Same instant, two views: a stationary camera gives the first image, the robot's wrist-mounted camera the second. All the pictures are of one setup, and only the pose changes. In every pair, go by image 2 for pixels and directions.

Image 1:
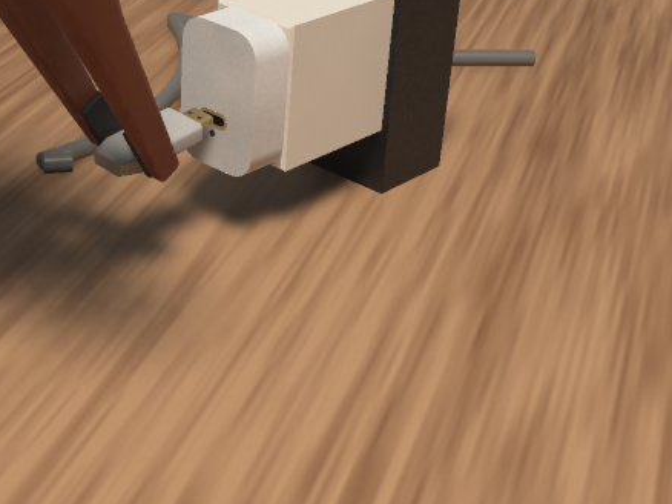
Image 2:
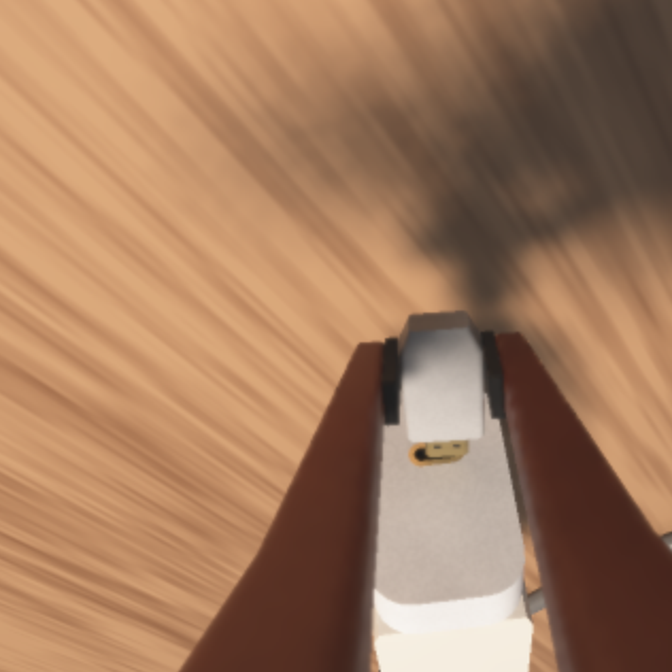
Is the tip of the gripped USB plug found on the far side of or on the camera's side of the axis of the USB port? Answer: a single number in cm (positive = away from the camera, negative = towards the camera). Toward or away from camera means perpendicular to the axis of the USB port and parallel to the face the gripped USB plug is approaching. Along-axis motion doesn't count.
-0.09
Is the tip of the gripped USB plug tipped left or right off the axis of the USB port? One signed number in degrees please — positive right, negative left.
1
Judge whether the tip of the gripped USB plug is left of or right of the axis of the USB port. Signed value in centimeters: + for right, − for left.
0.21
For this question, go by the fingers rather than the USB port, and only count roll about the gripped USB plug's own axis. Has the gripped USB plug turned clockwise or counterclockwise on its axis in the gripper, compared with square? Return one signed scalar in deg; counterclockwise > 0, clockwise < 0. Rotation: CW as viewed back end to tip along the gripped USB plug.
0
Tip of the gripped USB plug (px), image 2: (447, 451)
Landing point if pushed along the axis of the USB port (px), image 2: (447, 456)
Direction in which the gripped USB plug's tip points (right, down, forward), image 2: [0.08, 0.76, 0.64]

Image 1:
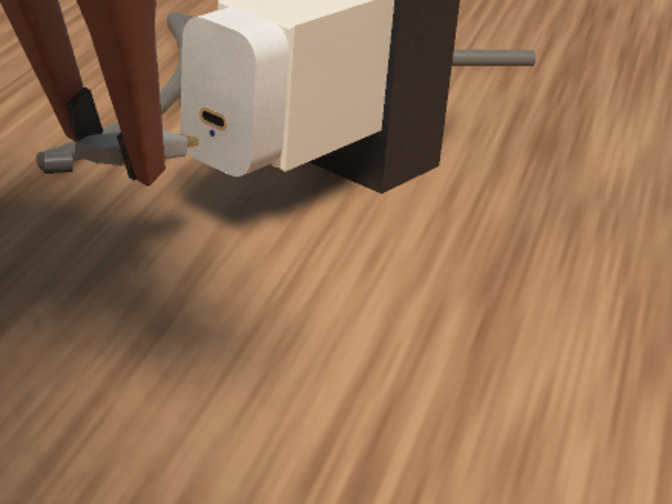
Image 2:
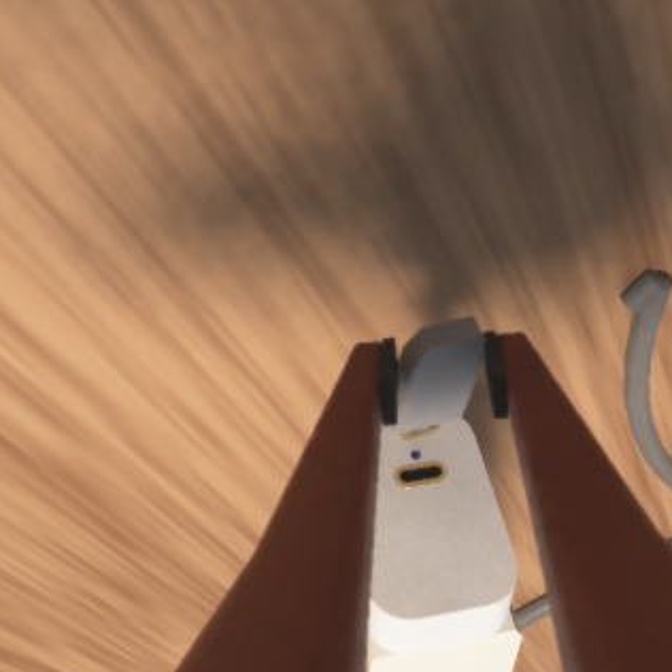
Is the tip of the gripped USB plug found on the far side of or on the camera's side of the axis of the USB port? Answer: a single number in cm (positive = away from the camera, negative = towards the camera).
0.33
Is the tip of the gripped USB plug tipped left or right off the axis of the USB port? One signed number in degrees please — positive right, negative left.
-6
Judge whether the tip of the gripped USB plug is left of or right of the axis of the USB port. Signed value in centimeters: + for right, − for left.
-0.12
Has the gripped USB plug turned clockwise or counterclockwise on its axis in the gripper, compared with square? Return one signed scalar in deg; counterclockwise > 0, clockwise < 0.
18
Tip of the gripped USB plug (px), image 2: (418, 430)
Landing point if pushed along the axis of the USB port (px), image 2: (415, 458)
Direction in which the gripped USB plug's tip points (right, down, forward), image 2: [-0.12, 0.63, 0.77]
